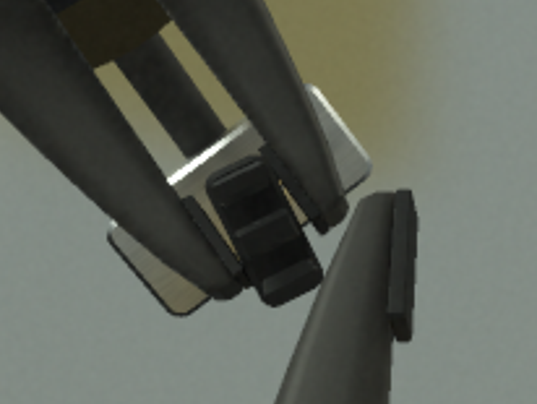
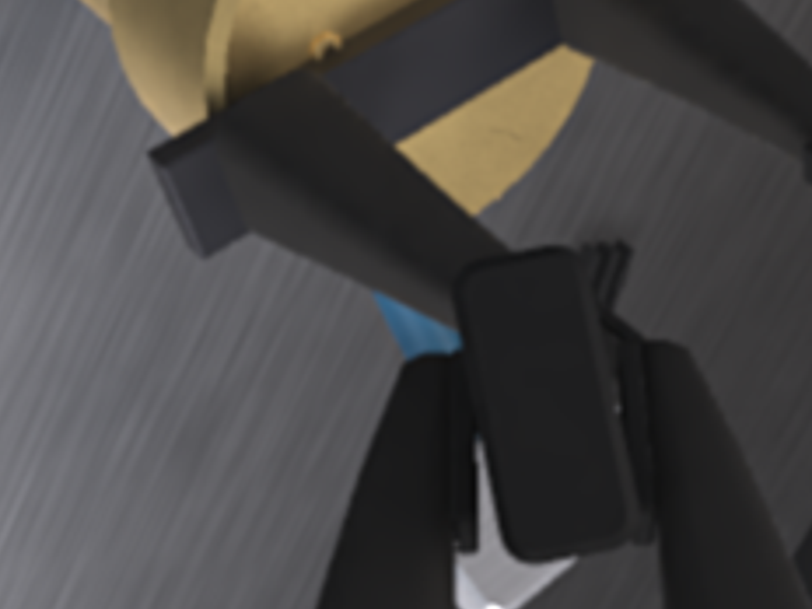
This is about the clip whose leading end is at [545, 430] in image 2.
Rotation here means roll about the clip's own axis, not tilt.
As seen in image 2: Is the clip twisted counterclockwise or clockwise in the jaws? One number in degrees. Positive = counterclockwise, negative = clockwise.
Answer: +9
